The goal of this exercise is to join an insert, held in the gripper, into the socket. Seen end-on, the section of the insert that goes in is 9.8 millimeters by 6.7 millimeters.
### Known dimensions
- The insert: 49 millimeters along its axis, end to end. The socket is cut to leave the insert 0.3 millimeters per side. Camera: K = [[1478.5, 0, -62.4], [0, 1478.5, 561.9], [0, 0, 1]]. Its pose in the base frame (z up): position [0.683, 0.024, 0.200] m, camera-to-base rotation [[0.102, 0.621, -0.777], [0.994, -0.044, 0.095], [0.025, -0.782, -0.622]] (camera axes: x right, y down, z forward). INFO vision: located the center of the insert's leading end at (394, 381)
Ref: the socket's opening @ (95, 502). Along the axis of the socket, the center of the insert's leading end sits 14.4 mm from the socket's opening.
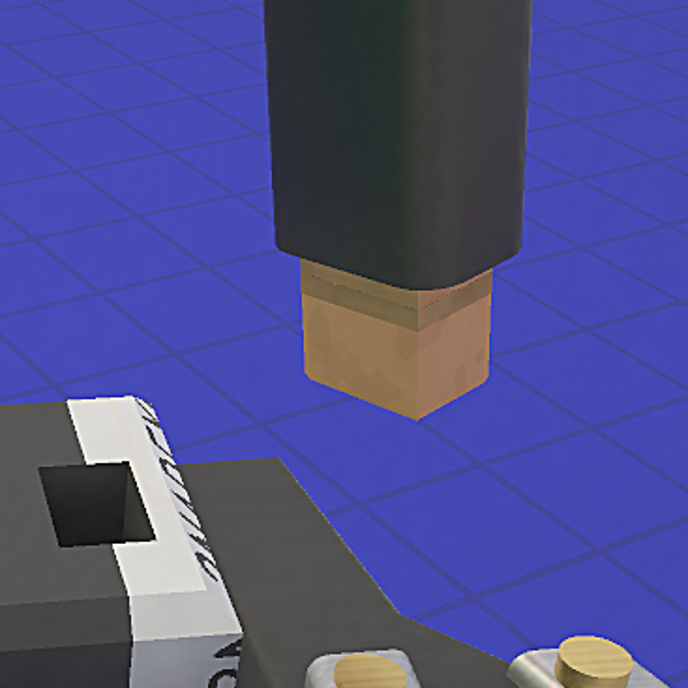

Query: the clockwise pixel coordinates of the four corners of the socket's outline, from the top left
(37, 467), (128, 461), (157, 540), (59, 547)

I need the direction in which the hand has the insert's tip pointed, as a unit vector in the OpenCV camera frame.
[0.17, 0.82, 0.55]

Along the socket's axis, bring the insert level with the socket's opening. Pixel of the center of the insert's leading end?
(359, 549)

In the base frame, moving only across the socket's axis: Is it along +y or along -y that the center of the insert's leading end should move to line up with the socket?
-y

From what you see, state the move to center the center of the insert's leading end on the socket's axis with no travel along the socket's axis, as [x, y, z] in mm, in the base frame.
[-8.0, -18.1, -0.7]

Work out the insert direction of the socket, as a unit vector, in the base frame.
[0.01, 0.04, -1.00]

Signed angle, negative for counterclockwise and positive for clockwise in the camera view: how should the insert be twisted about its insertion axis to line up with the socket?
28°

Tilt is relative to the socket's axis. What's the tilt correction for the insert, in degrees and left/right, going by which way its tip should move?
10° left

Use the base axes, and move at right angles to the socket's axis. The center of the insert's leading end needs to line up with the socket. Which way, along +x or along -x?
-x

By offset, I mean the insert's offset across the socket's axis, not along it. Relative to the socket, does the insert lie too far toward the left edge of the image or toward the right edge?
It lies too far toward the right edge.

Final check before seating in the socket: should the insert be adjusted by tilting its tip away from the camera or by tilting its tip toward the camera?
It should be adjusted by tilting its tip 3° away from the camera.

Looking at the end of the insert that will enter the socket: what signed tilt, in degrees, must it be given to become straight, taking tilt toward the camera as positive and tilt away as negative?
-3°

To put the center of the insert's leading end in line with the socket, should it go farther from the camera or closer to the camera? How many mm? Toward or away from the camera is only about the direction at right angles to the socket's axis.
Farther, 1.7 mm

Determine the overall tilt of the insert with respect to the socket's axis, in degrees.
10 degrees
